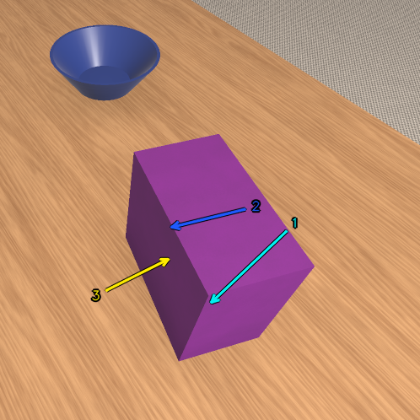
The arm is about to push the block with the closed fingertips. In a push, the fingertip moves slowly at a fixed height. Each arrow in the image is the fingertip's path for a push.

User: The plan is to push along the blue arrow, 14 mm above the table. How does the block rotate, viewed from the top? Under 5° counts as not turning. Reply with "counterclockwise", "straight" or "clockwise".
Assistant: counterclockwise
